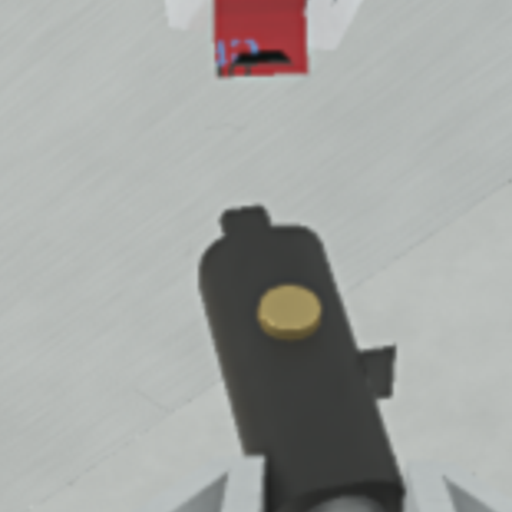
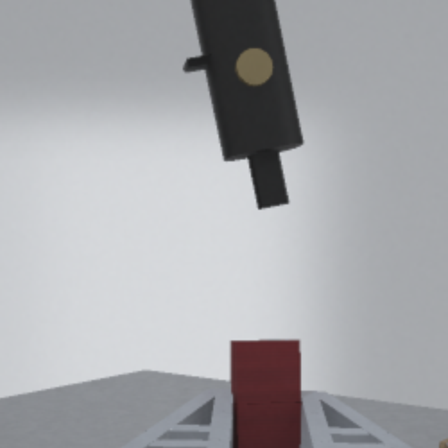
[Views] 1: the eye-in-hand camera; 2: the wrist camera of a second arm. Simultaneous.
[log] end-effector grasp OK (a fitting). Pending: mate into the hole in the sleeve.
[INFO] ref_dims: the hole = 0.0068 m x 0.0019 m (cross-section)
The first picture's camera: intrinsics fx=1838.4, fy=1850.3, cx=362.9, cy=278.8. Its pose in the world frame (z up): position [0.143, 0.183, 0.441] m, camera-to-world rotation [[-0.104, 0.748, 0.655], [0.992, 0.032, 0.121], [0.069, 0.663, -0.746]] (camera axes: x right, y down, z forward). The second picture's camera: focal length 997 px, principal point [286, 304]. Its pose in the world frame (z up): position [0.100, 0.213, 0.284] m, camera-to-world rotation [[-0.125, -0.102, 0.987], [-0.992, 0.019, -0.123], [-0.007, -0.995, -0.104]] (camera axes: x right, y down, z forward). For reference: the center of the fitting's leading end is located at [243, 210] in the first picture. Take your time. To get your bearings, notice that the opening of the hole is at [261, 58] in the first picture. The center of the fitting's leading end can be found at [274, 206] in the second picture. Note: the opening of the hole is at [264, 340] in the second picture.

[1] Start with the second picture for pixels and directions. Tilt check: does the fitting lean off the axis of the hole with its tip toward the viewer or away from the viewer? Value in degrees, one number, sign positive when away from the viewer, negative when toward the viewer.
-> +4.9
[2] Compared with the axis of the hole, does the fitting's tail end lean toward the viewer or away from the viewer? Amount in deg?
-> toward, 4.9°
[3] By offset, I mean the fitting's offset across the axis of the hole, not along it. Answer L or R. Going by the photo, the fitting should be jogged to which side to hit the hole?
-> L
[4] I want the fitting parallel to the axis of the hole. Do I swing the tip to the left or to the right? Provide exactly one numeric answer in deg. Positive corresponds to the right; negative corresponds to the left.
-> -10.6
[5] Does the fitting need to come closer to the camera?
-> Yes.
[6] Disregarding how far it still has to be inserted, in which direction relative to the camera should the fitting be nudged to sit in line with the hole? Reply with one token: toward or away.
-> toward
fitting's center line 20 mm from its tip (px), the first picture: [282, 340]
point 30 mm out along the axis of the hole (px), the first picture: [266, 244]
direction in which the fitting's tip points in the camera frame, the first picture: [-0.25, -0.70, 0.67]
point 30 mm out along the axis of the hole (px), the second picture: [261, 165]
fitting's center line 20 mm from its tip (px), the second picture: [251, 92]
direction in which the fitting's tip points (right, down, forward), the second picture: [0.20, 0.98, 0.07]
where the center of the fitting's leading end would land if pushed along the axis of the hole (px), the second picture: [276, 339]
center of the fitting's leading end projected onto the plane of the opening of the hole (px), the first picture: [241, 70]
